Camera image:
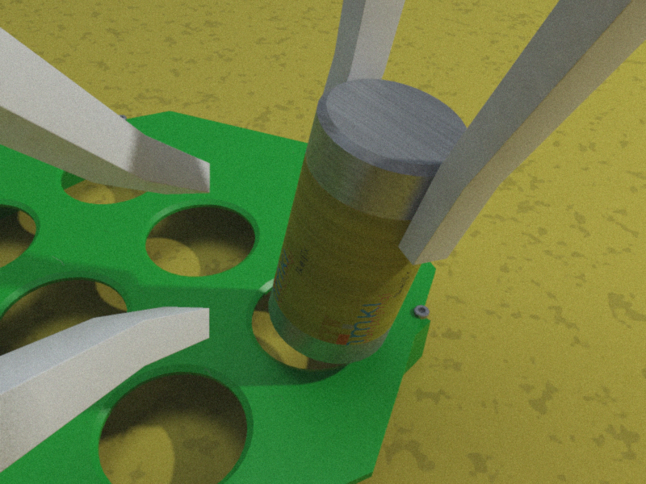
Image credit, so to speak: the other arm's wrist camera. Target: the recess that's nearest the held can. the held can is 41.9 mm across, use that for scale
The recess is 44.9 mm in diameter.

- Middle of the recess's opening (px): [313, 316]
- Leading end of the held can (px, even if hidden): [327, 315]
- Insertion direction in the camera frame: [-0.04, 0.74, 0.67]
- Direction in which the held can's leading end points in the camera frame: [-0.22, 0.71, 0.67]
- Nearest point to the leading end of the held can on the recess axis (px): [314, 296]
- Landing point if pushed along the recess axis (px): [326, 335]
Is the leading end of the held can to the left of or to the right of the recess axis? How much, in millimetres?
Right, 5.1 mm
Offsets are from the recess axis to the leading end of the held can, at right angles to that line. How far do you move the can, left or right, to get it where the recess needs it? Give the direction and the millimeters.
5.1 mm left
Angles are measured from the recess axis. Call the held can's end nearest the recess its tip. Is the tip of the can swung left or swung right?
It's swung left.
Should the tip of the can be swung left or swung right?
It should be swung right.
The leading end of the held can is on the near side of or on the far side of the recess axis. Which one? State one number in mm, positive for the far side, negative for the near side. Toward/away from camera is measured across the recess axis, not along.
-8.6
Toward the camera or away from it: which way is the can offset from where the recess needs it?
Toward
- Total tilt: 10°
